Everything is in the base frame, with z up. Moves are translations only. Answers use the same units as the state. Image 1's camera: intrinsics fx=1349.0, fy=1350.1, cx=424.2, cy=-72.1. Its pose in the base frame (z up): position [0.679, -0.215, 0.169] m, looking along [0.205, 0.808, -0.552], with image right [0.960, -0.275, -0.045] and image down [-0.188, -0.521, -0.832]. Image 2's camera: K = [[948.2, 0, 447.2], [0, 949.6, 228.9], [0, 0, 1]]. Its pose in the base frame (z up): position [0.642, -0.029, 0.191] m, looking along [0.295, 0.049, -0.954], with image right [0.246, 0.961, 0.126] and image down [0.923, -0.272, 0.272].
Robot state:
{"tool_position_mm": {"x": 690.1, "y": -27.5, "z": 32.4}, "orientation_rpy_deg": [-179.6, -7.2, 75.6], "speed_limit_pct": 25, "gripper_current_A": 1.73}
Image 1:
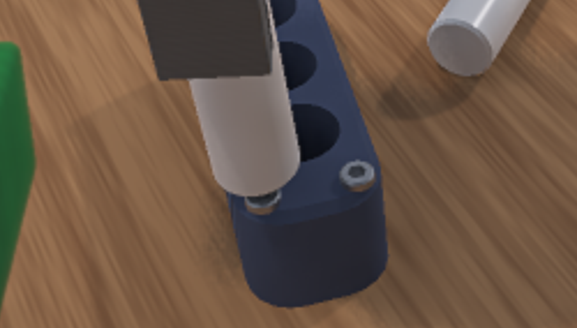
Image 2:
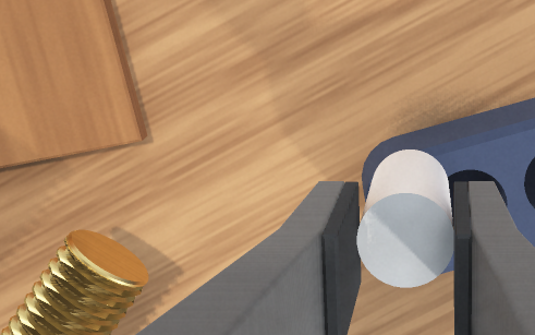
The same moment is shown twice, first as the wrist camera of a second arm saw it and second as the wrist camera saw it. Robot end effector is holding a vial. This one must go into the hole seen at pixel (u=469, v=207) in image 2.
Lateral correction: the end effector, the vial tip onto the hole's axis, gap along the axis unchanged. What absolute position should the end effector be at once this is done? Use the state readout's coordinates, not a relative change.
{"x": 699.5, "y": -15.9, "z": 32.4}

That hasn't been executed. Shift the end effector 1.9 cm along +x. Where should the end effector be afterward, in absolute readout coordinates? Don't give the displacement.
{"x": 709.1, "y": -27.5, "z": 32.4}

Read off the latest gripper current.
1.73 A
